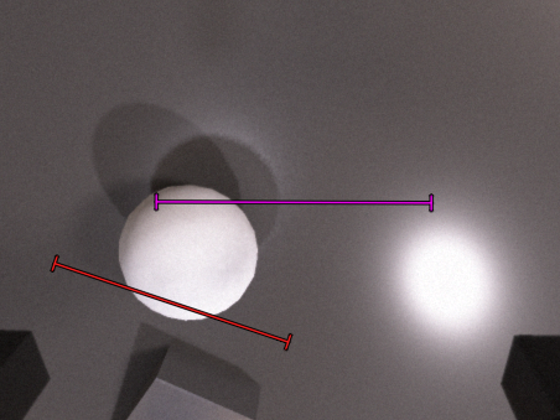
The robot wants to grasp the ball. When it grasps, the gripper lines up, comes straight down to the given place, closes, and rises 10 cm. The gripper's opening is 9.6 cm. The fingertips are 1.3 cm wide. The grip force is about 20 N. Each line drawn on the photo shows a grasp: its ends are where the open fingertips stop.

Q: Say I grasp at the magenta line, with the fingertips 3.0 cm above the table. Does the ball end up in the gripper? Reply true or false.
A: false
